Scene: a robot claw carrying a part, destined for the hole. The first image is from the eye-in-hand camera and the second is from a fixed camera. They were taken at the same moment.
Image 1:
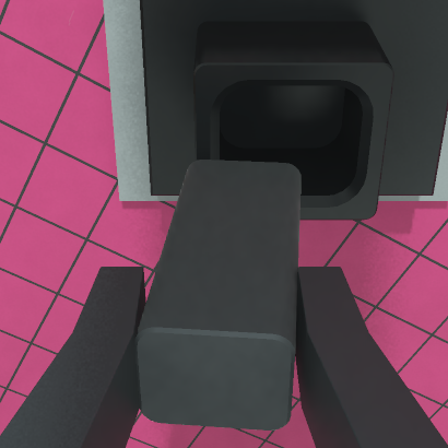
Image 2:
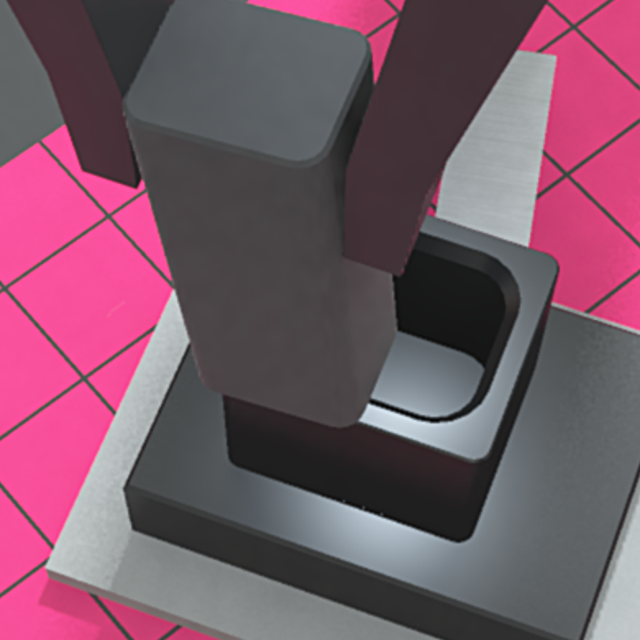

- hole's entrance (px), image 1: [290, 146]
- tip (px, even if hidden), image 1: [243, 201]
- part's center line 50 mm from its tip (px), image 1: [221, 333]
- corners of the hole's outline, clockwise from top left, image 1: [219, 89], [367, 89], [355, 199], [219, 199]
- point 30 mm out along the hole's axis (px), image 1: [301, 211]
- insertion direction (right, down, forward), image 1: [0.00, -0.58, 0.81]
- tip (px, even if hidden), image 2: [298, 352]
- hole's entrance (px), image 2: [391, 314]
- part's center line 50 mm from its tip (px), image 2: [259, 145]
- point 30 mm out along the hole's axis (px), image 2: [401, 204]
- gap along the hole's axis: 2.7 mm
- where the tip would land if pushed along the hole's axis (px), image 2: [298, 360]
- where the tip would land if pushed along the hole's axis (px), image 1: [242, 196]

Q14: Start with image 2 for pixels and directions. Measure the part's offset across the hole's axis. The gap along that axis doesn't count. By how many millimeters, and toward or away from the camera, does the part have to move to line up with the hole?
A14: 8.2 mm away from the camera.

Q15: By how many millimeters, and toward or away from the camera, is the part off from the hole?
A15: 8.2 mm toward the camera.

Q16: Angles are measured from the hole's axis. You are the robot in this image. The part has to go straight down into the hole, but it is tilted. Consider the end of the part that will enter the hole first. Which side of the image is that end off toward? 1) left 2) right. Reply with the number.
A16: 2

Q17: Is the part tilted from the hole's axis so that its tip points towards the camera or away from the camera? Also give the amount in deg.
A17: towards, 2°

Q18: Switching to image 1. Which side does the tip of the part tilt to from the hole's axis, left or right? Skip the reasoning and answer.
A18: right

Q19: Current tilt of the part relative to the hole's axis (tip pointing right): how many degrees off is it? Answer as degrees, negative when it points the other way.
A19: 6

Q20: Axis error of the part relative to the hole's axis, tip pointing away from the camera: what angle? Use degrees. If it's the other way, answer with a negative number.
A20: 1

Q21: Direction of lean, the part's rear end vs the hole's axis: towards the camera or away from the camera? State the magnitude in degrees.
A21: towards, 1°
